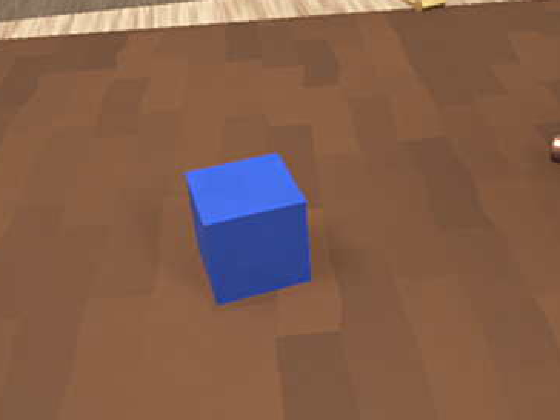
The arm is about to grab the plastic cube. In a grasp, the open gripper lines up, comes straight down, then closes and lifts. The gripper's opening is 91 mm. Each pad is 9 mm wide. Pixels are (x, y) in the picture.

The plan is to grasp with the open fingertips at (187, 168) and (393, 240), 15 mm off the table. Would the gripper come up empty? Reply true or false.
true
